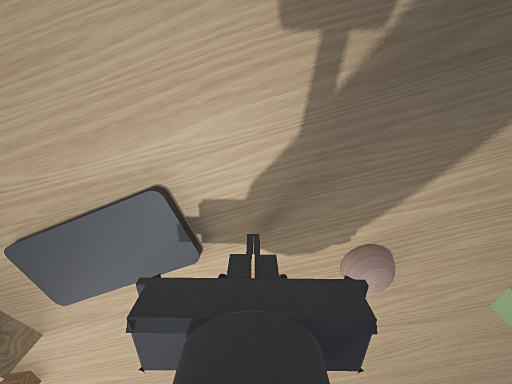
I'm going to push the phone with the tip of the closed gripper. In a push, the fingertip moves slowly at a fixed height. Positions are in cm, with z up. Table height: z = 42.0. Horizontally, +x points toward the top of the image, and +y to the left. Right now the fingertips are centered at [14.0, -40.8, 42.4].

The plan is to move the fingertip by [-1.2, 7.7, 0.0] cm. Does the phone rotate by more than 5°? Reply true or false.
false
